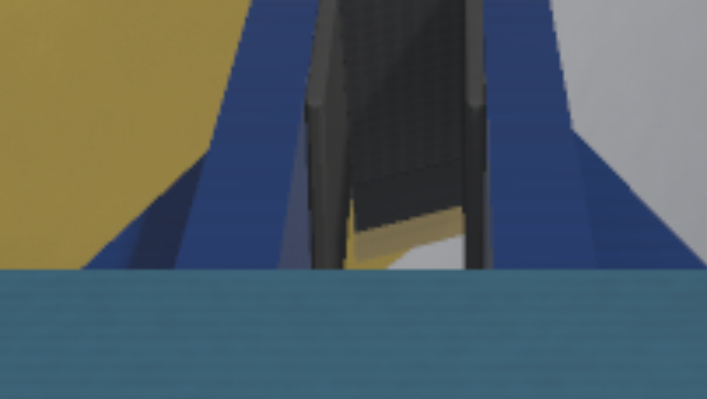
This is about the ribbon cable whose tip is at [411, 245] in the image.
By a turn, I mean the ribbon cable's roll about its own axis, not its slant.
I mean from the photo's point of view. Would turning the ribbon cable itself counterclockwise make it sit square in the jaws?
No
